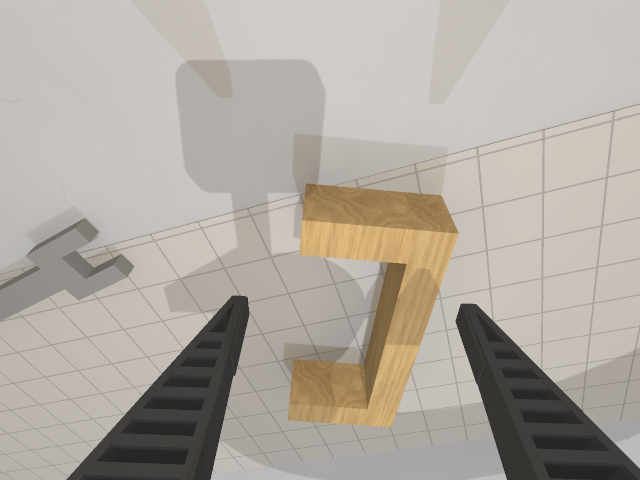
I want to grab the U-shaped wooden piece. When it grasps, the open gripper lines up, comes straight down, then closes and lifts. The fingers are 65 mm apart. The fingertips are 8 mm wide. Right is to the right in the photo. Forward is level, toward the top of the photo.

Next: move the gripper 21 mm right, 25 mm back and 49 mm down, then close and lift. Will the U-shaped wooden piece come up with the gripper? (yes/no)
yes

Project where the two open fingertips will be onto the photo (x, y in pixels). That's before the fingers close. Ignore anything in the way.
[320, 267] and [465, 272]
